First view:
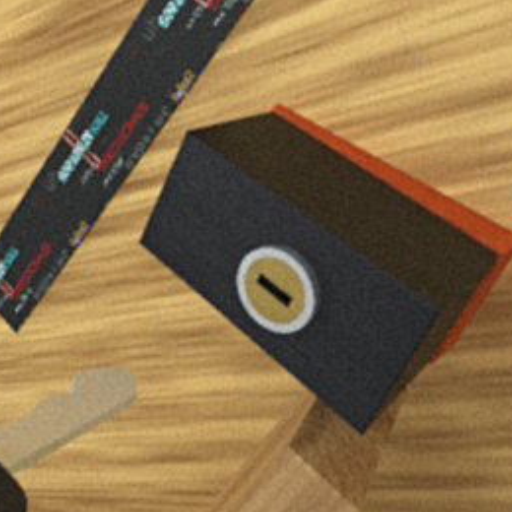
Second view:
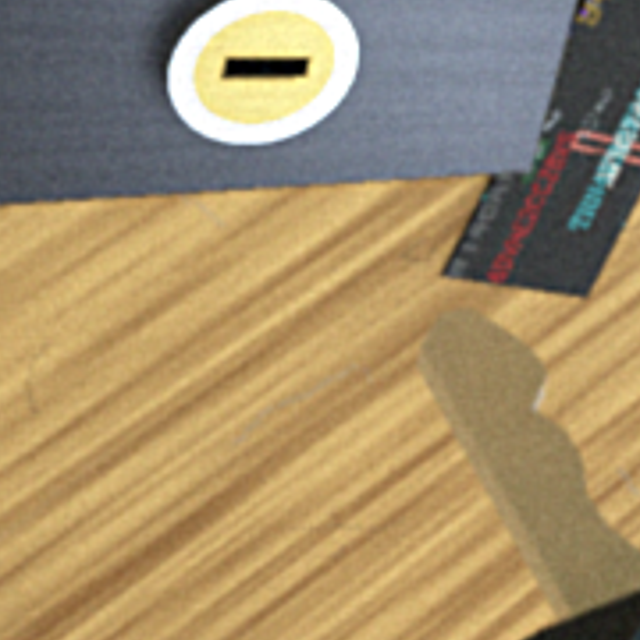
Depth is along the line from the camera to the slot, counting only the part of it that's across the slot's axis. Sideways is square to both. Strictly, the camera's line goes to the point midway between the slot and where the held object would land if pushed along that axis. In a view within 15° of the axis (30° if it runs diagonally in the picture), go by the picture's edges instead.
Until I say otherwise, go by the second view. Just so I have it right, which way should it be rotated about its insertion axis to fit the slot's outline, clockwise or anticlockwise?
Clockwise
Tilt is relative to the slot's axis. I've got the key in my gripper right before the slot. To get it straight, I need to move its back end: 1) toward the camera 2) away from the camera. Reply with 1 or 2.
1
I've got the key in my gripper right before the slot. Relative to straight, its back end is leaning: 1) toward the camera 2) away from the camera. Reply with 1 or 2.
2
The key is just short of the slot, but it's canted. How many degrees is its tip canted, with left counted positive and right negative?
-4°
